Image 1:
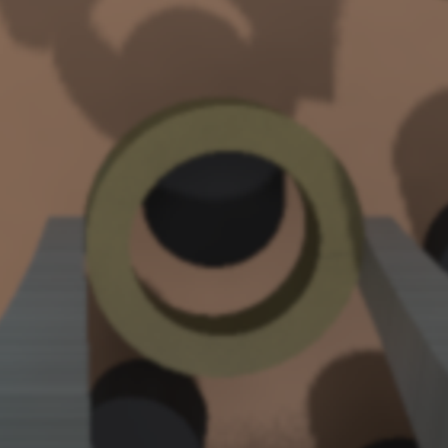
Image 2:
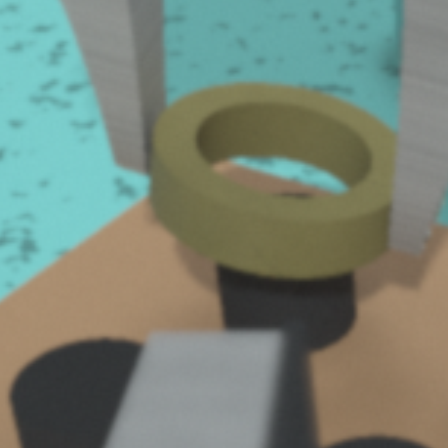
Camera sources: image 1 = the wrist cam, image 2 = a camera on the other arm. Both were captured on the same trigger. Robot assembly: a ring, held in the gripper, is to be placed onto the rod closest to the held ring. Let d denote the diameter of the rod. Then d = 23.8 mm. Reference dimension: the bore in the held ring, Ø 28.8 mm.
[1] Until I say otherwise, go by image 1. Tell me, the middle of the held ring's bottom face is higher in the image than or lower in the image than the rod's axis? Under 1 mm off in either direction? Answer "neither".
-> Lower
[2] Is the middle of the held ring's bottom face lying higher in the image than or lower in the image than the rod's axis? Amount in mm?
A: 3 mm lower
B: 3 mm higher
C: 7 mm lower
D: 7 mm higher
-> A
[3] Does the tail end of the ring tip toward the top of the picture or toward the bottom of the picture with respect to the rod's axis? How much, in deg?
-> Up, 2 degrees
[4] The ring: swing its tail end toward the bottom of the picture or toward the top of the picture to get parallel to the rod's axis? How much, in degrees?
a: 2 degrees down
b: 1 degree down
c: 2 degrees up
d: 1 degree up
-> a
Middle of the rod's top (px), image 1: [212, 199]
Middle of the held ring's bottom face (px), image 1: [214, 227]
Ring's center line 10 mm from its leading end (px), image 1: [224, 243]
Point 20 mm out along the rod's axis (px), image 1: [204, 231]
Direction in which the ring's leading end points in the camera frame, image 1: [-0.03, -0.21, 0.98]
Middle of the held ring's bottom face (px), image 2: [276, 204]
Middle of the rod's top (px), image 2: [281, 228]
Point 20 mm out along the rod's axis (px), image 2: [271, 124]
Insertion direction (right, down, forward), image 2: [-0.01, 0.80, 0.60]
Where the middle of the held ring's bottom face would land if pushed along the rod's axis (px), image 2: [279, 238]
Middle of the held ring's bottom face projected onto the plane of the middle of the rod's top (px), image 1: [216, 217]
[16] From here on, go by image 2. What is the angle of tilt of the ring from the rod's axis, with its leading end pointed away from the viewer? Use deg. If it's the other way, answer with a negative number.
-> 3
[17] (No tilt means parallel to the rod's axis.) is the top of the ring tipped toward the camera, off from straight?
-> yes
